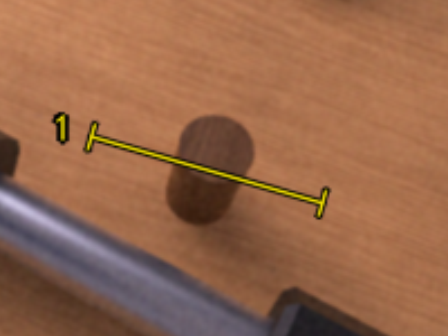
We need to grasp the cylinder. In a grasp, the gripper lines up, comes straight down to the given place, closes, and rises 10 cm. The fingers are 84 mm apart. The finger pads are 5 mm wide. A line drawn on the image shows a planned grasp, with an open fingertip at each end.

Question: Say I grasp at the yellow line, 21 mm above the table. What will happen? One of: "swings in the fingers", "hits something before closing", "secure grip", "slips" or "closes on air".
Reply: secure grip
